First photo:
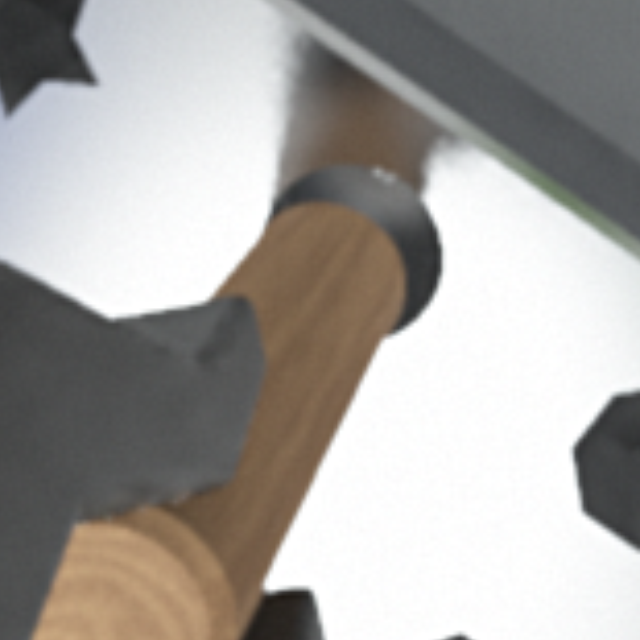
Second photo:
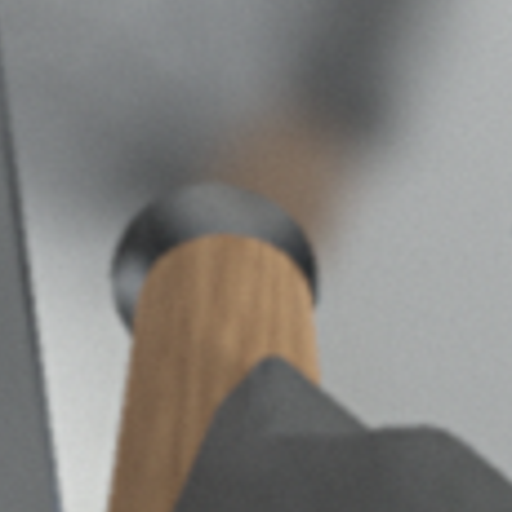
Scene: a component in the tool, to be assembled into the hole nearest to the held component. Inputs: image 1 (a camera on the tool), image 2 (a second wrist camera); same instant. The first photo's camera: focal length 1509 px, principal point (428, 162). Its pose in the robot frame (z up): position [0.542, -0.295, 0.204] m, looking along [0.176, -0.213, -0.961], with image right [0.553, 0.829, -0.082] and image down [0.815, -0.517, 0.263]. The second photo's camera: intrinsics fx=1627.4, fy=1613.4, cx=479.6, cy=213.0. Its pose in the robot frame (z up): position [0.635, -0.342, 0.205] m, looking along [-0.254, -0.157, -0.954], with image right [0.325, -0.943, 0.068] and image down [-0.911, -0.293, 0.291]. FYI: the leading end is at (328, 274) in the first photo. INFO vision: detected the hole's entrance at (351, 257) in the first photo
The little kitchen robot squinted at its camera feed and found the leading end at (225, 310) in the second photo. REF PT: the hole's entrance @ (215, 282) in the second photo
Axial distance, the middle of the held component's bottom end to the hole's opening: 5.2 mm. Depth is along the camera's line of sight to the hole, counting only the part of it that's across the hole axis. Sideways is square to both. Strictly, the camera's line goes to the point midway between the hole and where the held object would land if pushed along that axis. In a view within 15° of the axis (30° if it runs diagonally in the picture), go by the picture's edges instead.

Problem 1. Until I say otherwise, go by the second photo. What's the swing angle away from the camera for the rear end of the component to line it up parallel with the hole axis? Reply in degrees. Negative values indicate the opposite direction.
-1.8

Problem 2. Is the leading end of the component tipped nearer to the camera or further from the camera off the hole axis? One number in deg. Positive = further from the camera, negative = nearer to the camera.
-1.8

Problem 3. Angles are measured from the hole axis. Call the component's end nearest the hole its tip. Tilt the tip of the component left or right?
Right

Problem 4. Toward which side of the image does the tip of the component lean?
Left

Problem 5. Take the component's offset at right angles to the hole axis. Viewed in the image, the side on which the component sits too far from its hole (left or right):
Right
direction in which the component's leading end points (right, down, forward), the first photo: [0.17, -0.28, 0.94]
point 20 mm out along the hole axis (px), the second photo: (196, 352)
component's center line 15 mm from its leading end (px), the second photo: (223, 372)
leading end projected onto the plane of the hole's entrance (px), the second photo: (229, 293)
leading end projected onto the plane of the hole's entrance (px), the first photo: (335, 259)

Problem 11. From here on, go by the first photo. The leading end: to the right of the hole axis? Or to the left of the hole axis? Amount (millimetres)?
left, 2 mm
